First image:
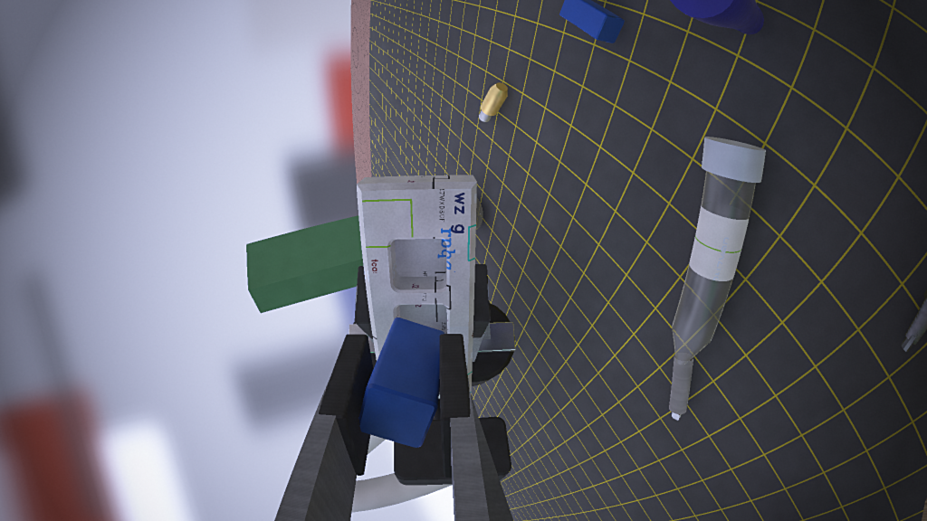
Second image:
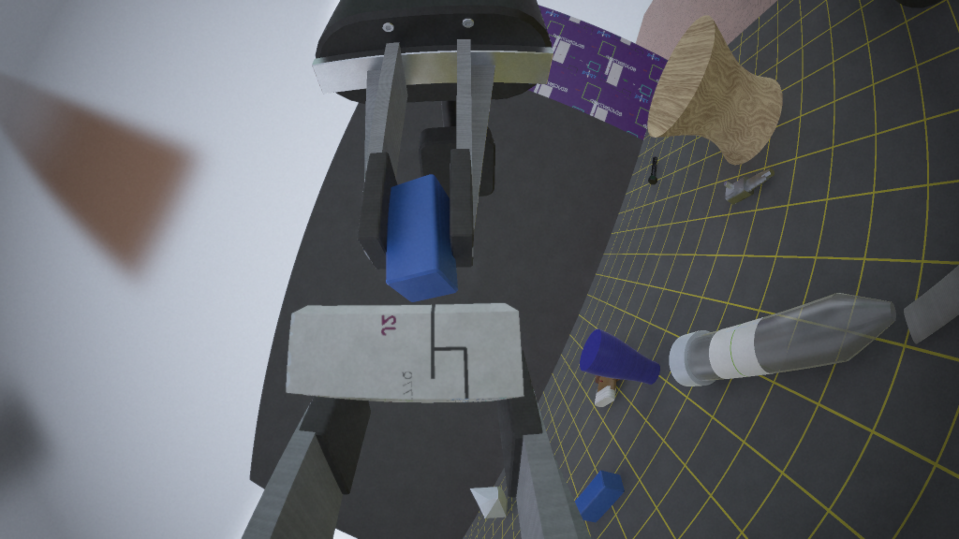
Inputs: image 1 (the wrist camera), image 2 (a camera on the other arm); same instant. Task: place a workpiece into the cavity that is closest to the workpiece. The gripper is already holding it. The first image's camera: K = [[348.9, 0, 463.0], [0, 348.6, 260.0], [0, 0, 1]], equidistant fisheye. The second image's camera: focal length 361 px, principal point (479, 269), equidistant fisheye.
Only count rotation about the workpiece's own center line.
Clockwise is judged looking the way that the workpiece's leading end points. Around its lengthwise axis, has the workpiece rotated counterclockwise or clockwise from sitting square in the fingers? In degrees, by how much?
Clockwise, 19°
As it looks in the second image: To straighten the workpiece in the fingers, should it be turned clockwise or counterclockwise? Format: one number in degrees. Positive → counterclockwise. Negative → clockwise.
-19
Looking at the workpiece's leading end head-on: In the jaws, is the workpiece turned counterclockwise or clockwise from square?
Counterclockwise
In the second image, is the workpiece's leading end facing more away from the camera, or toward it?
Toward
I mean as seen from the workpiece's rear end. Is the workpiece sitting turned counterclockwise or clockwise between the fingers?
Clockwise
